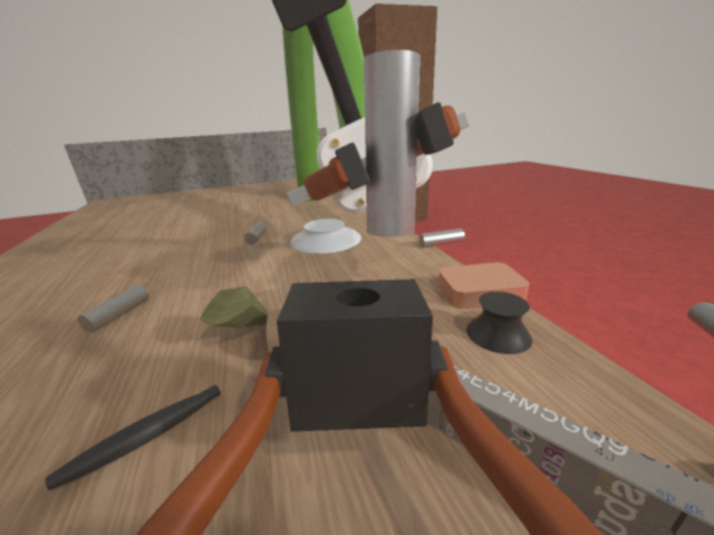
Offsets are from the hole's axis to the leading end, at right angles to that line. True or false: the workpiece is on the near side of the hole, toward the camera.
True
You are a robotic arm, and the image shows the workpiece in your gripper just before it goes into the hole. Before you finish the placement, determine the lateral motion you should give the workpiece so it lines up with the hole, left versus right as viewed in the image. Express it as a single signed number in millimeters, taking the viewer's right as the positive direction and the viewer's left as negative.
-11.3 mm
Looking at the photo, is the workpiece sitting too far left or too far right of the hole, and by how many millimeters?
Too far right, 11.3 mm
